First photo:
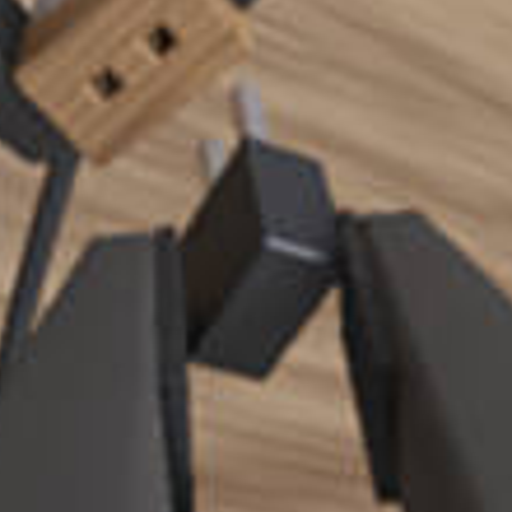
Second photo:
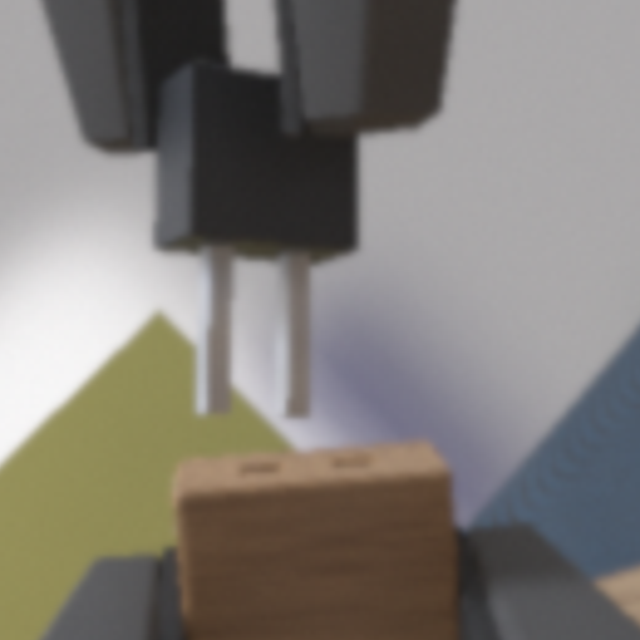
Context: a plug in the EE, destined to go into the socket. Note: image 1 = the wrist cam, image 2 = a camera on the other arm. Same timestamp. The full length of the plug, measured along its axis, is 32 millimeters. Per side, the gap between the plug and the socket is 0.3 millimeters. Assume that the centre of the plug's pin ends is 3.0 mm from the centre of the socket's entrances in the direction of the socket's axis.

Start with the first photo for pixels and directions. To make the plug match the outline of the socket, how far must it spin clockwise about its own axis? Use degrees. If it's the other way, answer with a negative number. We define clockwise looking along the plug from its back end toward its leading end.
24

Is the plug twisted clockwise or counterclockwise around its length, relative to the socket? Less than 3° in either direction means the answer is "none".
counterclockwise

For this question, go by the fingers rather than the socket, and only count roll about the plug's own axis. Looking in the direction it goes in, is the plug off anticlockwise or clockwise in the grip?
clockwise

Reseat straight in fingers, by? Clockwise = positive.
-31°

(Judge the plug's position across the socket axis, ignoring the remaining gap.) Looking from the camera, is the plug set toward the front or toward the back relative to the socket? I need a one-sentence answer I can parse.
It is set toward the back.

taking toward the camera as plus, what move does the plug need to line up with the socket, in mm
+5.8 mm

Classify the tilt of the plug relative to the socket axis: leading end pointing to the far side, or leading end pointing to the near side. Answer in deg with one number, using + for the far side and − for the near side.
-14

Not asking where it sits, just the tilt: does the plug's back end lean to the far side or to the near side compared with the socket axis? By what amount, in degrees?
14° to the far side
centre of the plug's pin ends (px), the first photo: (225, 118)
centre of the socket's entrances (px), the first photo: (132, 64)
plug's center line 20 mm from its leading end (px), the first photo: (249, 236)
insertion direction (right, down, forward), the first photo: [-0.04, -0.43, 0.90]
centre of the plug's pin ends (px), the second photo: (253, 415)
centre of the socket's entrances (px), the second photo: (308, 464)
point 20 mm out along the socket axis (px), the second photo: (290, 231)
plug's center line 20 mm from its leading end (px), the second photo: (256, 203)
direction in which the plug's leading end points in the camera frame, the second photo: [-0.01, 1.00, -0.03]
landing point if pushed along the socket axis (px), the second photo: (256, 446)
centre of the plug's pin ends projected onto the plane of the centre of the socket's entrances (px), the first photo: (224, 108)

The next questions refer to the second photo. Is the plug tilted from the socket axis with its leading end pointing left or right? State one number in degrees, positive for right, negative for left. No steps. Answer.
-5

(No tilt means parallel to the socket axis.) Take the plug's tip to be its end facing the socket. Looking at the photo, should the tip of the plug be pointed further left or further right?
It should be pointed further right.
